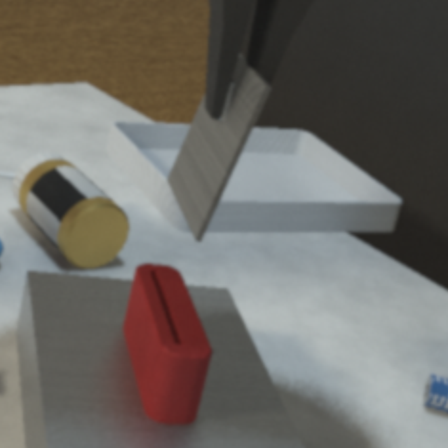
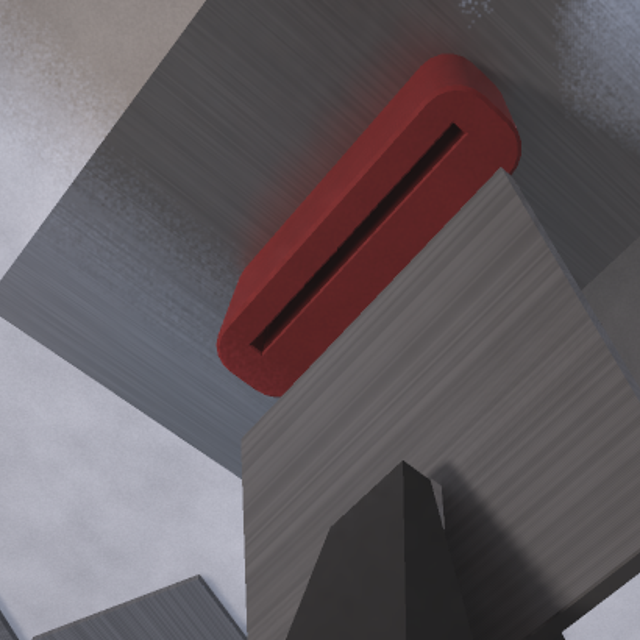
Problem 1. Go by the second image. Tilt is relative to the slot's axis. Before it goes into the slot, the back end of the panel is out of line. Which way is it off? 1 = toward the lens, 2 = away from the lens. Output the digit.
2
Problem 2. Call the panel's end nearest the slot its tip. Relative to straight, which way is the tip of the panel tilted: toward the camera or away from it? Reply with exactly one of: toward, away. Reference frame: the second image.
toward
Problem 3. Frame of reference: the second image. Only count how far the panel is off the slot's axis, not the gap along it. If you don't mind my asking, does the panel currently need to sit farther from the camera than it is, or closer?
farther
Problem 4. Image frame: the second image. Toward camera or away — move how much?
6 mm away from the camera.
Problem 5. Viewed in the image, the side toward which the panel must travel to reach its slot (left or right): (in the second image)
Left
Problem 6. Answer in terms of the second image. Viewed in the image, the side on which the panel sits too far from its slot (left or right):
Right
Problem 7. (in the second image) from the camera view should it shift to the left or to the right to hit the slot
to the left
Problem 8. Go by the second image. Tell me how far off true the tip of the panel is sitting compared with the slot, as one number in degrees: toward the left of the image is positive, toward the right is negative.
10°
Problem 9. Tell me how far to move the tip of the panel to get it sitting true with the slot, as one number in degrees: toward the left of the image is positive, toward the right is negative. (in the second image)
-10°
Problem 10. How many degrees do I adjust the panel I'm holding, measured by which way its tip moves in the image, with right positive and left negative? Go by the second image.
10°
